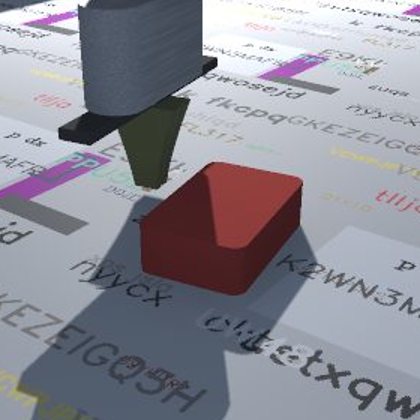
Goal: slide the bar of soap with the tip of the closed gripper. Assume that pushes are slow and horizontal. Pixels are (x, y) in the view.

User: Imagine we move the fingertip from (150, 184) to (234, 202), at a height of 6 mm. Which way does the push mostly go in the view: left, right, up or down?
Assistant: right

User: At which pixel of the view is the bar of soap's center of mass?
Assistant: (225, 222)

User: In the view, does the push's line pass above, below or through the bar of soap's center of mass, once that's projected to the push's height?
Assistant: Above it

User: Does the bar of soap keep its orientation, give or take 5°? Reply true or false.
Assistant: false
